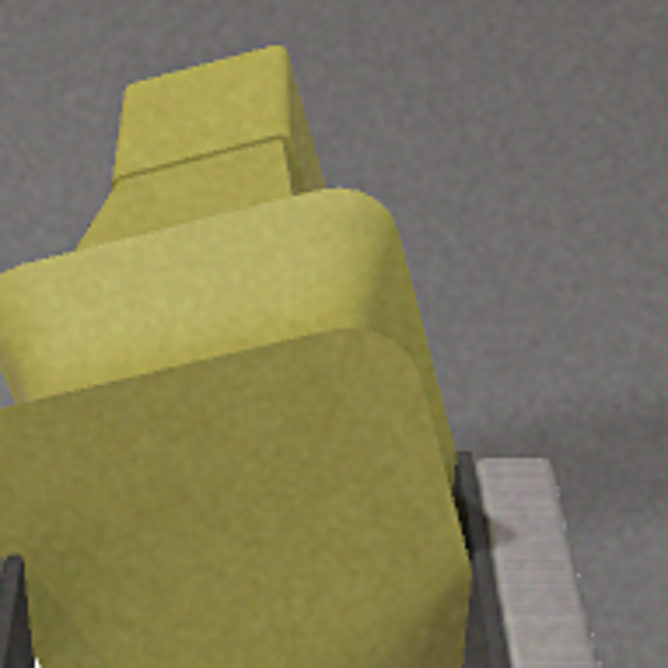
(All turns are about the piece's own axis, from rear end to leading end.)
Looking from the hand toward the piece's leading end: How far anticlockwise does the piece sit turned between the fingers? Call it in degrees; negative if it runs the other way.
16
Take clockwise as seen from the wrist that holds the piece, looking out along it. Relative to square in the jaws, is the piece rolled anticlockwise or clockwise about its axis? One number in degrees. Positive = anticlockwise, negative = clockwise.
16
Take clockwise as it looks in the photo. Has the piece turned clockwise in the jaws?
No
